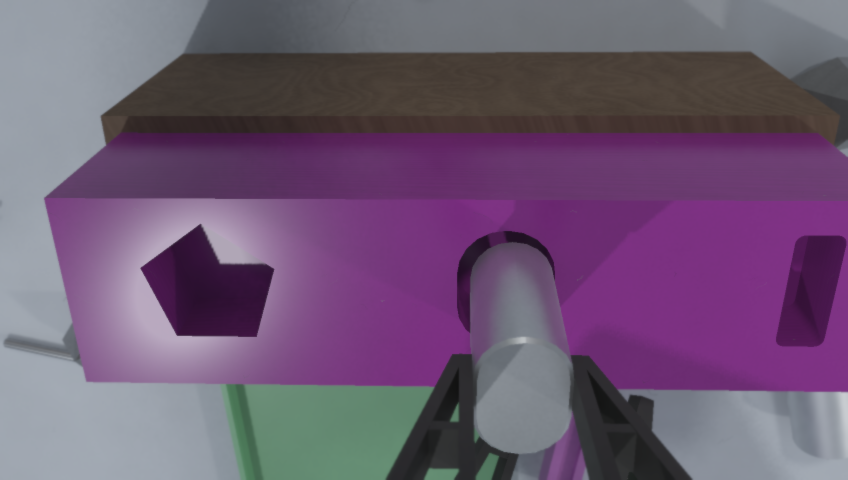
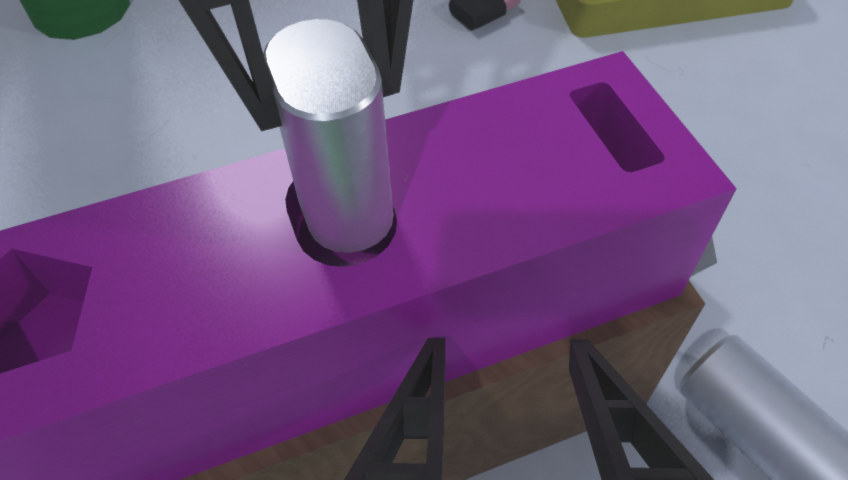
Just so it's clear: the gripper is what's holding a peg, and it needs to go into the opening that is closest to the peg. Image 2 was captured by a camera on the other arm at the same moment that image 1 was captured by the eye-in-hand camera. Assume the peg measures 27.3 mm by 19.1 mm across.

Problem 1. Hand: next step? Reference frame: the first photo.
It's lined up and straight, so guide it straight in.
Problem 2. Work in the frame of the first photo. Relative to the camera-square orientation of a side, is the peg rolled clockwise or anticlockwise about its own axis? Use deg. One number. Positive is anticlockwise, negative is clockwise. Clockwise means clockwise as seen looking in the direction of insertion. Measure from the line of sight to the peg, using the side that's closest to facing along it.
-7
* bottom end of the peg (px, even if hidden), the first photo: (510, 292)
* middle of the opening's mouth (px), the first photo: (505, 290)
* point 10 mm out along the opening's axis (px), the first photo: (507, 311)
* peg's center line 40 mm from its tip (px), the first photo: (522, 395)
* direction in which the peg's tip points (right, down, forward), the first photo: [0.04, -0.43, 0.90]
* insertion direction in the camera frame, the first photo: [0.04, -0.43, 0.90]
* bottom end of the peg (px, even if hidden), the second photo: (345, 205)
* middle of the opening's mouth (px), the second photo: (340, 210)
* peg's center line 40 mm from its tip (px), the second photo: (321, 70)
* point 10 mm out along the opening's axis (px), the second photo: (335, 182)
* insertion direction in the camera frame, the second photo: [0.02, 0.58, 0.82]
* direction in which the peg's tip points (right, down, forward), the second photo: [0.02, 0.58, 0.82]
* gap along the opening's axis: 1.1 mm
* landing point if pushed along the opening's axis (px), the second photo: (345, 208)
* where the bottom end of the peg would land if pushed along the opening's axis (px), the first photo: (510, 290)
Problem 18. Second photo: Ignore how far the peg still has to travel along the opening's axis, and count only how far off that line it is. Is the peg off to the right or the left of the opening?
It's off to the right.
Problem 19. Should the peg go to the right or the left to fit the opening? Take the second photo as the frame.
It should go to the left.
